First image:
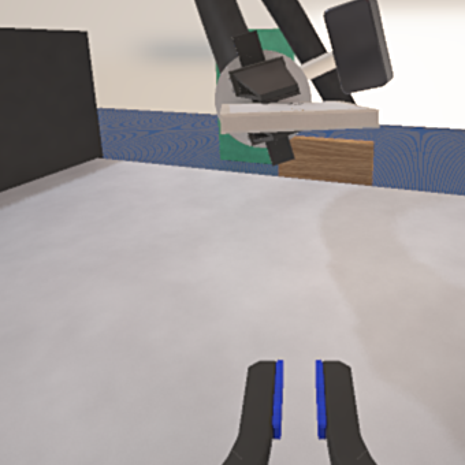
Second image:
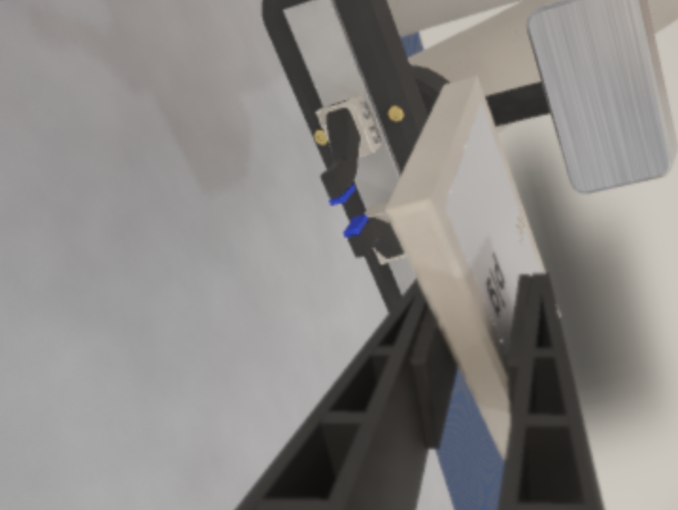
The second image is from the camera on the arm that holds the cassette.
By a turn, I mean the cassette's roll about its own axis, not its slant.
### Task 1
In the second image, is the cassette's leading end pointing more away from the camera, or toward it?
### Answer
Away
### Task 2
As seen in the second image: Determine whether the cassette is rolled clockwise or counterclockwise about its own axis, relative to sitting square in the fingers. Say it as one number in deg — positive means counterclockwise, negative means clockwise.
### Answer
15.4
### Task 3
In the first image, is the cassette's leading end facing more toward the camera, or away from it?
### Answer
Toward
